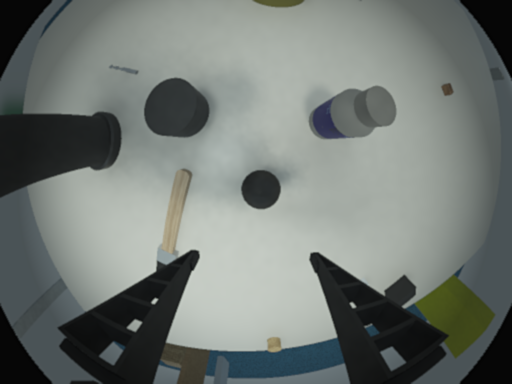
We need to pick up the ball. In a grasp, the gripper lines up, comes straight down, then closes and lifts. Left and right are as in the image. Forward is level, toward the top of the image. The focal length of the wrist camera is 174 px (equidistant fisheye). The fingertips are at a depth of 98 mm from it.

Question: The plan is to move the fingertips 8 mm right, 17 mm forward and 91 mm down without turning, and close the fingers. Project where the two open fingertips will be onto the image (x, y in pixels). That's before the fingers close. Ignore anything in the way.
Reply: (231, 190) and (294, 191)

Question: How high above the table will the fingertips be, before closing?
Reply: 25 mm

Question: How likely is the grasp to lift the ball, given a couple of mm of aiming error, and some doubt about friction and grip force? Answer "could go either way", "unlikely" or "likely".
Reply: likely

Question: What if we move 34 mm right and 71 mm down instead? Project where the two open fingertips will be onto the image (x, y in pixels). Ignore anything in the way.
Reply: (255, 212) and (321, 213)

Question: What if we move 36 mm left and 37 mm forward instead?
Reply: (139, 195) and (249, 198)

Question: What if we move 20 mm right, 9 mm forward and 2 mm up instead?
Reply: (231, 244) and (343, 242)

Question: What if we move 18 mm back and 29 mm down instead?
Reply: (213, 251) and (297, 253)
